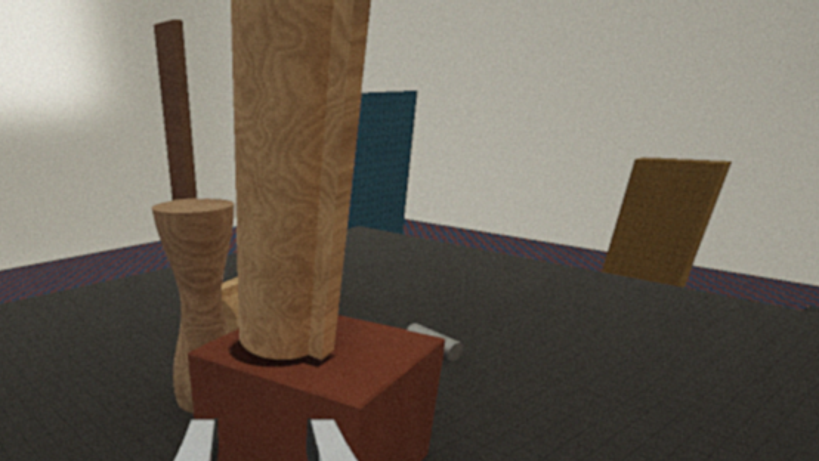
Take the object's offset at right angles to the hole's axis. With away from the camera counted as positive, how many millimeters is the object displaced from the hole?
3.7 mm
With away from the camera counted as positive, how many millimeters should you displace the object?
-3.7 mm
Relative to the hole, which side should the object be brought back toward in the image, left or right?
Left
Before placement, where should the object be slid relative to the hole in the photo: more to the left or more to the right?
It should be slid more to the left.
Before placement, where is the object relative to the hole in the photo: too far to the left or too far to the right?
It's too far to the right.
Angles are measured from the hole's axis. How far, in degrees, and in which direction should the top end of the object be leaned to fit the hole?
2° to the left
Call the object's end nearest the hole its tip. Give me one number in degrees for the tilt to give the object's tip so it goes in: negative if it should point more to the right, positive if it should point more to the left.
-2°
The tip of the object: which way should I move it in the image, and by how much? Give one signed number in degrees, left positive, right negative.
-2°
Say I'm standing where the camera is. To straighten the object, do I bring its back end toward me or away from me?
Away
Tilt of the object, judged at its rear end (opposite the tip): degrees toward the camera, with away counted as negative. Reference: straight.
10°
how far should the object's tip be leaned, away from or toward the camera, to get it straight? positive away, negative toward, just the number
-10°
